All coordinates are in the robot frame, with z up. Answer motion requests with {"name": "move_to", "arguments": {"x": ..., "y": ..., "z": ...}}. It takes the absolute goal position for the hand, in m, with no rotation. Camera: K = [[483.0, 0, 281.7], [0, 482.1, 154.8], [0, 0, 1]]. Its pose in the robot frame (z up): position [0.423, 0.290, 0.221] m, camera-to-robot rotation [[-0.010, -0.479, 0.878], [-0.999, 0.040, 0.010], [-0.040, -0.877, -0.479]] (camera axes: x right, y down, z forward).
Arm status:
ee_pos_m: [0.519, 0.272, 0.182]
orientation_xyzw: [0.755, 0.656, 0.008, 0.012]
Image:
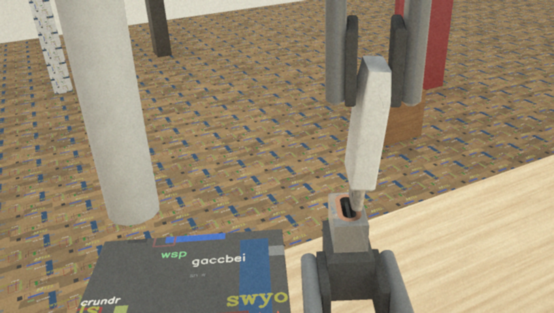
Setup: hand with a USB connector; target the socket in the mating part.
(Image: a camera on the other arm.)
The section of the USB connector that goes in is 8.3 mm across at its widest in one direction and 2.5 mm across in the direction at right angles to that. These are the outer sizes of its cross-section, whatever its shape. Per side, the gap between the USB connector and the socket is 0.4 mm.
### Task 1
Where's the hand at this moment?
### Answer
[0.519, 0.272, 0.182]
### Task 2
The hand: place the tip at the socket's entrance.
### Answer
{"name": "move_to", "arguments": {"x": 0.519, "y": 0.274, "z": 0.180}}
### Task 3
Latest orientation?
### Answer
[0.755, 0.656, 0.008, 0.012]
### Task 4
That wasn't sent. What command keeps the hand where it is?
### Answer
{"name": "move_to", "arguments": {"x": 0.519, "y": 0.272, "z": 0.182}}
